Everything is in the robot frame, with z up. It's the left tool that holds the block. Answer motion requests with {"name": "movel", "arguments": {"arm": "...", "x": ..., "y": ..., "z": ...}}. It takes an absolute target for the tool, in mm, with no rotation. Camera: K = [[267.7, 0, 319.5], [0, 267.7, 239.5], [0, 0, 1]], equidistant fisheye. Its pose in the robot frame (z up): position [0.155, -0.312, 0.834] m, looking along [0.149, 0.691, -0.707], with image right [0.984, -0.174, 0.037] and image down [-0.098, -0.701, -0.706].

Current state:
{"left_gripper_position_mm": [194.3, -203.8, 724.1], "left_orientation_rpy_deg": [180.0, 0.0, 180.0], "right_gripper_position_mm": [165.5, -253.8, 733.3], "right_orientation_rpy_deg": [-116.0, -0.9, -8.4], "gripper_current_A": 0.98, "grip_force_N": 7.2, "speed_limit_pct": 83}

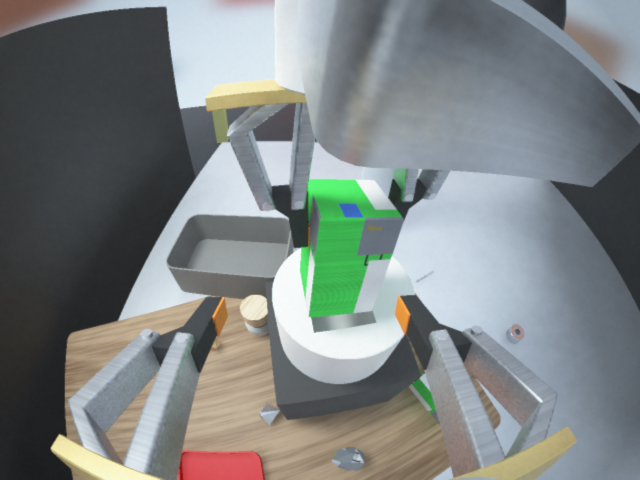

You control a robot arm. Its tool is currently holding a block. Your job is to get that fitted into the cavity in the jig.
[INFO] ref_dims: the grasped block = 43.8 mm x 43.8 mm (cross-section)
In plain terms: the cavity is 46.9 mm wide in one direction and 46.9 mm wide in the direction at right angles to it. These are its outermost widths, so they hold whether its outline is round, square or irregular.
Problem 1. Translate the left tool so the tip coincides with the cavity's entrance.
{"name": "movel", "arguments": {"arm": "left", "x": 199.6, "y": -204.1, "z": 709.1}}
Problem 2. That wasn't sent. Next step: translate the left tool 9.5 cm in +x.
{"name": "movel", "arguments": {"arm": "left", "x": 289.3, "y": -203.8, "z": 724.1}}
